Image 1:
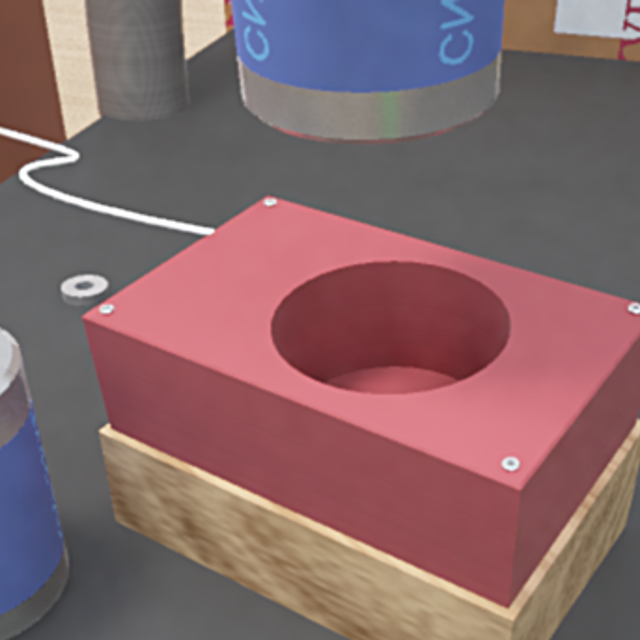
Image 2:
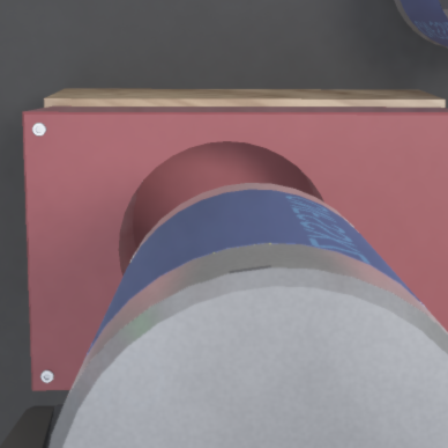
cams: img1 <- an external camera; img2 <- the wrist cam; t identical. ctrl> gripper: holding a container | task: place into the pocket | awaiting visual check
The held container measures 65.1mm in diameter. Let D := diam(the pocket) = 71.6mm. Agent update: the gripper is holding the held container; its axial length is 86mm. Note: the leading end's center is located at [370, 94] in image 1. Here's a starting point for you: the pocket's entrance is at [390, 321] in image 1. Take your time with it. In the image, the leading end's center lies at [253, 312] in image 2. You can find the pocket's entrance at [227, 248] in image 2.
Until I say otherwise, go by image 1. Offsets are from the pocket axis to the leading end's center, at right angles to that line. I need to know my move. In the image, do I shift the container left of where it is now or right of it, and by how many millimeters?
Right of it, 4.2 mm
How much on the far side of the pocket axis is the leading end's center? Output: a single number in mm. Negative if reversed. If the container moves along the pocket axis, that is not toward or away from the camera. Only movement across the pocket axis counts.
3.6
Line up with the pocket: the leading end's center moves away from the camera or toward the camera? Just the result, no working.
Toward
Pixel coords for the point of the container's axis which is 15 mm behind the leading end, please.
[369, 34]
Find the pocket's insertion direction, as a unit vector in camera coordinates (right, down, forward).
[0.02, 0.76, 0.65]
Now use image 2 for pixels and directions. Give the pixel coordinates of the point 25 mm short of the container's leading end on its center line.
[258, 348]
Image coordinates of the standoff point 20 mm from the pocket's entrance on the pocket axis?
[228, 263]
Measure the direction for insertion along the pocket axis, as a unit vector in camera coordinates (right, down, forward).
[-0.07, -0.12, 0.99]
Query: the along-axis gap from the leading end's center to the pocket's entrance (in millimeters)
66.9
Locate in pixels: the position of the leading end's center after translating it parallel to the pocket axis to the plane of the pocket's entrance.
[244, 250]
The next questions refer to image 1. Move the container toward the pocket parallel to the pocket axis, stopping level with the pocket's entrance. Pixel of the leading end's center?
[376, 315]
